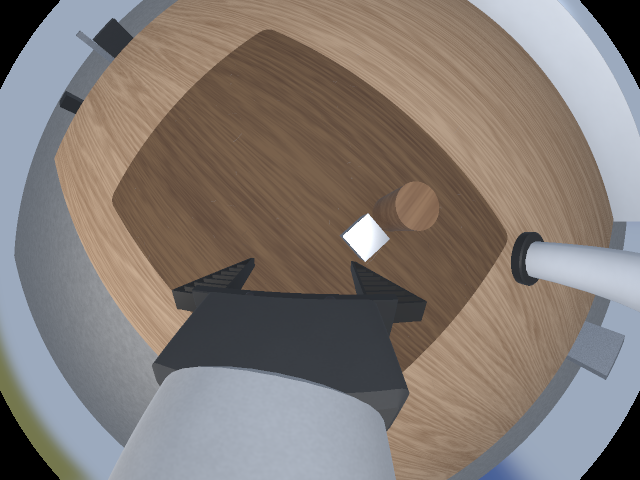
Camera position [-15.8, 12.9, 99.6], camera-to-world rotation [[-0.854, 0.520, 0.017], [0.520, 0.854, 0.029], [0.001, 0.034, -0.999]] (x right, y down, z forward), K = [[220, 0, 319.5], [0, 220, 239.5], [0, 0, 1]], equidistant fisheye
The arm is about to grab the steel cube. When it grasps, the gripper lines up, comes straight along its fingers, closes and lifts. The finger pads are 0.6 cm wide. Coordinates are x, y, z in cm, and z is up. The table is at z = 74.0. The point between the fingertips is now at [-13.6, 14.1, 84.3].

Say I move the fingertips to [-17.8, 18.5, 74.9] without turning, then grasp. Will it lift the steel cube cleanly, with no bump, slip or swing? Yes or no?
No
